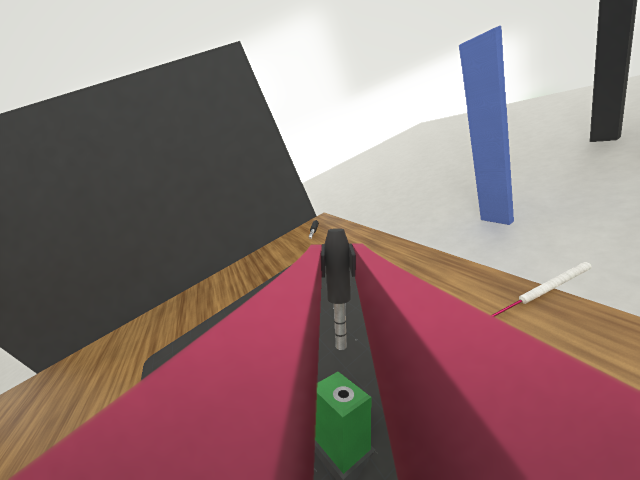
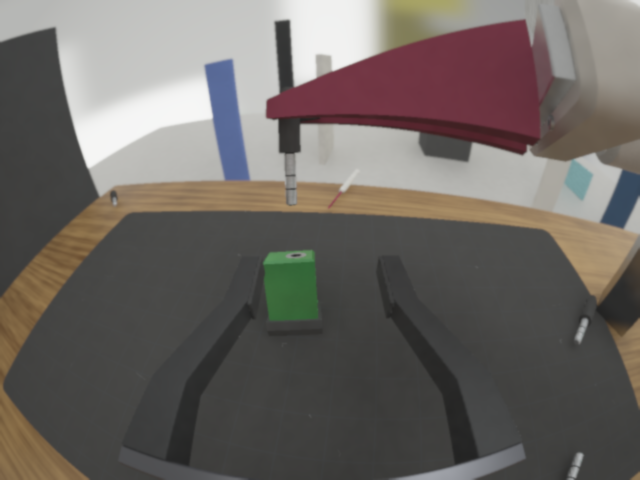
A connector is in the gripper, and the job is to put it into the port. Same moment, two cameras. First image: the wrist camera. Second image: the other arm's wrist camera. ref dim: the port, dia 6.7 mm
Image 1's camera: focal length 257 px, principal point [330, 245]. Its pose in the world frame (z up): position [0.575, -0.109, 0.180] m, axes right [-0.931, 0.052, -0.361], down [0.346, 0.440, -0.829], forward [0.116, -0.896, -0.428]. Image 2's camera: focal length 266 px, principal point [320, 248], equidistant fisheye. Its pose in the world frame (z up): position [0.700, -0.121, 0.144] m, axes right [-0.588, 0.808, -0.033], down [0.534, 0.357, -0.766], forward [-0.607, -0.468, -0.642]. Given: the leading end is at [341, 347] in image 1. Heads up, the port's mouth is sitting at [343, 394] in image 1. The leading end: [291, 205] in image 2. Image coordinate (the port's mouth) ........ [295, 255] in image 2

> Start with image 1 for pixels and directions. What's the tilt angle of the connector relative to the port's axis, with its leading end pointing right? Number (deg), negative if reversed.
2
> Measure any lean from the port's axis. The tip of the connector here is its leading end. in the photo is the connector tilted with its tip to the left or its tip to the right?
right
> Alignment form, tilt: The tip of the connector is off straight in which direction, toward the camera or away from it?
The tip is off straight by 4° away from the camera.
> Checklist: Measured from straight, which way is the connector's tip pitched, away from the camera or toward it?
The tip is pitched 4° away from the camera.
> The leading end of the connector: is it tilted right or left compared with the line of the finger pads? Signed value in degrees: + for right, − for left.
2
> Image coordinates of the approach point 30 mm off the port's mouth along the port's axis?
[343, 347]
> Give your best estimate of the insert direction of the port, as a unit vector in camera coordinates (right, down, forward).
[0.02, 0.98, 0.17]
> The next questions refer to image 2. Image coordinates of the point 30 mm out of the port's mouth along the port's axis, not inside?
[292, 204]
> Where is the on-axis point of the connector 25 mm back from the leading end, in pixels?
[290, 161]
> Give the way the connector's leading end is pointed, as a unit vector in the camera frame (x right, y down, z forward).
[0.02, 0.95, 0.30]
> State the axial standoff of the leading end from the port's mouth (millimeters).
29.9
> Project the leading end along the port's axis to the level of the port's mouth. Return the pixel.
[295, 255]
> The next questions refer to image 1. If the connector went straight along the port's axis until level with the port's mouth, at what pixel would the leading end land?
[341, 394]
